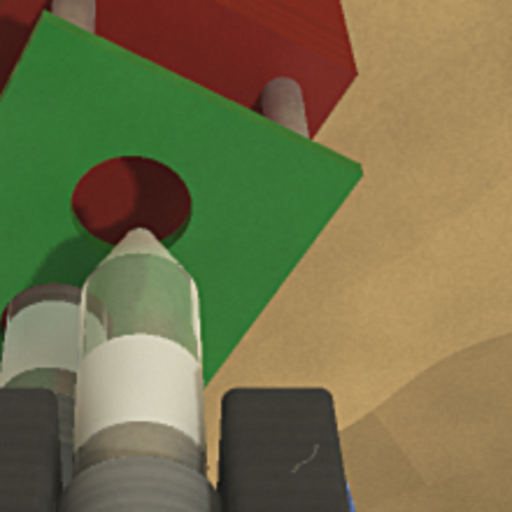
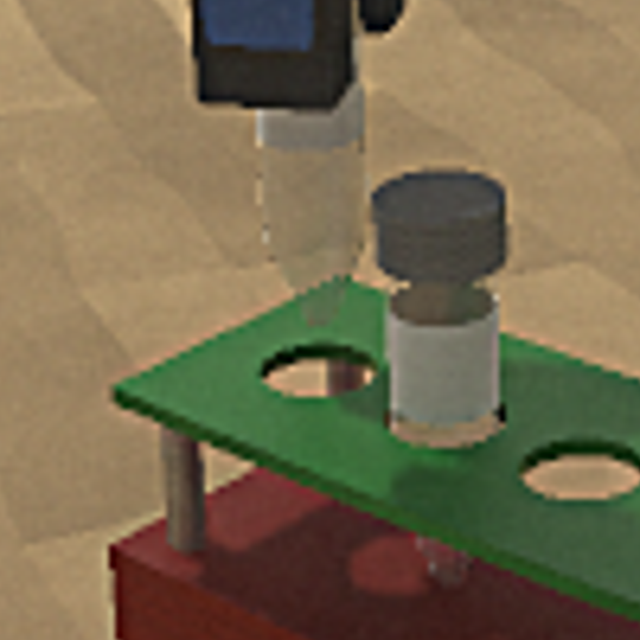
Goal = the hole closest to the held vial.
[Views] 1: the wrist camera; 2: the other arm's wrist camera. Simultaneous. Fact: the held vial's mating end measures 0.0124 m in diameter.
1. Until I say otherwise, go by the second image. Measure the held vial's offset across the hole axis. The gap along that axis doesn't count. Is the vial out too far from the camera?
Yes
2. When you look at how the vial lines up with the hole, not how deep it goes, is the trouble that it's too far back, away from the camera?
Yes
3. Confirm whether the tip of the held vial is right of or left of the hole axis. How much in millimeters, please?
Right, 0.4 mm
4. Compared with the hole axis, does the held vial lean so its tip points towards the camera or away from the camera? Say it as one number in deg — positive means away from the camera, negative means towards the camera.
0.0
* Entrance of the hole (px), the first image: (131, 208)
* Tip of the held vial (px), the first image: (139, 240)
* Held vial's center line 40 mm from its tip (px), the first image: (139, 497)
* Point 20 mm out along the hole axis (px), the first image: (130, 316)
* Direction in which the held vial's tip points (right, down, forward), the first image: [0.00, -0.69, 0.73]
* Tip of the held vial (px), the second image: (319, 320)
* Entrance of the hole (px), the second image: (318, 369)
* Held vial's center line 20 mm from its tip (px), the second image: (312, 166)
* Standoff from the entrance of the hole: 6.0 mm
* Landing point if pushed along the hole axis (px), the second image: (322, 366)
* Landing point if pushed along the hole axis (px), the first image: (139, 209)
